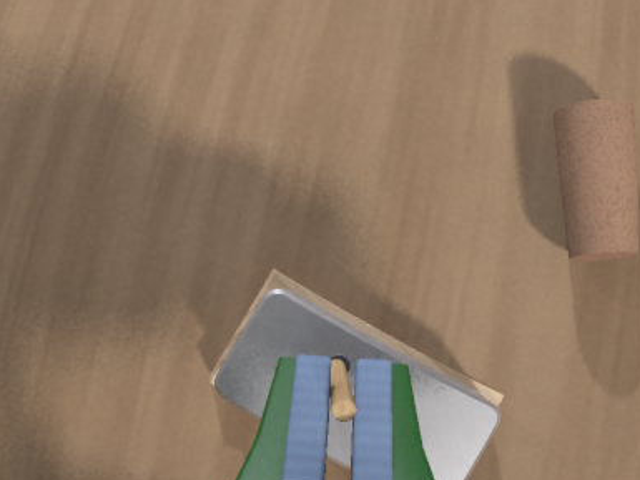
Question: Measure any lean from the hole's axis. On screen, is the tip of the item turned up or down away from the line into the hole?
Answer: up

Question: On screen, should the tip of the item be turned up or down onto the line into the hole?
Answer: down

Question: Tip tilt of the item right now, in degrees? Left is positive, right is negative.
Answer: +3°

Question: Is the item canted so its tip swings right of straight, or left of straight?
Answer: Left

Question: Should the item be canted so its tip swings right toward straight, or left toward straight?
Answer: Right
